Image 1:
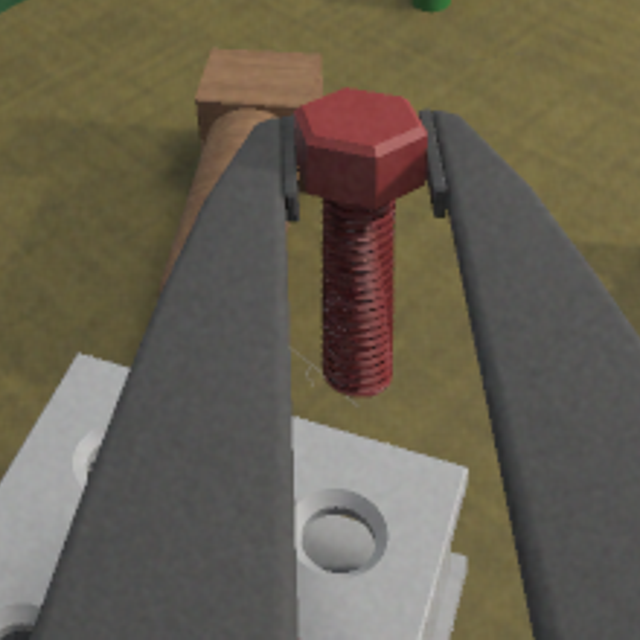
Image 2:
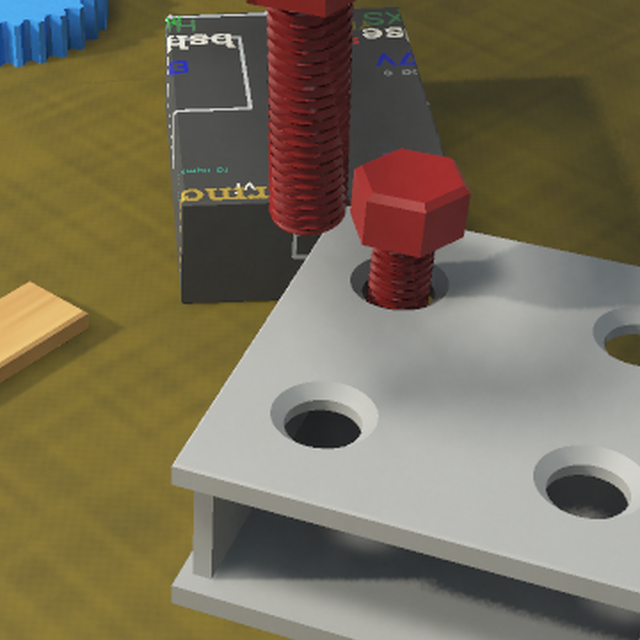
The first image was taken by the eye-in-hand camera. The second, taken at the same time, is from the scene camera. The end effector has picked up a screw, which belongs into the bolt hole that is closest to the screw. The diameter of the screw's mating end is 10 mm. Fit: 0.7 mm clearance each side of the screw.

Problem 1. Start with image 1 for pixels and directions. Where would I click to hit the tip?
(356, 375)

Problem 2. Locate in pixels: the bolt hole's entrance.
(337, 531)

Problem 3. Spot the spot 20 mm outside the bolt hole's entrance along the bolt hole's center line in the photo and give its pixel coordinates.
(331, 447)

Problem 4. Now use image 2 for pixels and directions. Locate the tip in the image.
(308, 211)

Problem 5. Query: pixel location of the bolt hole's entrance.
(324, 414)

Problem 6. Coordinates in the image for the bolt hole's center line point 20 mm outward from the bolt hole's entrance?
(334, 296)

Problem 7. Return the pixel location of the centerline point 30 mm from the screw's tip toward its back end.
(310, 1)

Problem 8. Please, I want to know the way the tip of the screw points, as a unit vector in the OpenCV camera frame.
[0.10, 0.57, 0.82]

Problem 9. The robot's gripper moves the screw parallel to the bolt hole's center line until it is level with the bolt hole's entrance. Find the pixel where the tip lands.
(293, 419)

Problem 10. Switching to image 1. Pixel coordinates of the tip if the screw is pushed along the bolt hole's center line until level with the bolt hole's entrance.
(365, 523)

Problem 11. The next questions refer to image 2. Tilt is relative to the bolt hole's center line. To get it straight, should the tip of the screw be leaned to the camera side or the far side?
Lean it 9.2° to the camera side.

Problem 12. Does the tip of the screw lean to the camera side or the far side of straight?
It leans to the far side, by 9.2°.

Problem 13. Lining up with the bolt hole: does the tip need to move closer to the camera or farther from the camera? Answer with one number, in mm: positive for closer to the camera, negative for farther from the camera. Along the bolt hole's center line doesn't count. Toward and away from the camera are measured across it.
-1.7

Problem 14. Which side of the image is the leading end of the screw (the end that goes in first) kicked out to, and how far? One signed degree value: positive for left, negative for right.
-2.6°

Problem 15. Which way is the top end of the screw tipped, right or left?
It's tipped left.

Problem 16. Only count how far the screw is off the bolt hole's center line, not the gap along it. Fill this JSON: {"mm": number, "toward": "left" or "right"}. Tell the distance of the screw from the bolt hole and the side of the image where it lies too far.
{"mm": 4.3, "toward": "left"}

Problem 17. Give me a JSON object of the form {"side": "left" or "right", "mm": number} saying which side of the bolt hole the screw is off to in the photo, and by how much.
{"side": "left", "mm": 4.3}

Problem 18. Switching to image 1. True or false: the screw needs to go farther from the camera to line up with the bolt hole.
False

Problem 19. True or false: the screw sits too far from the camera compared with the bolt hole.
True
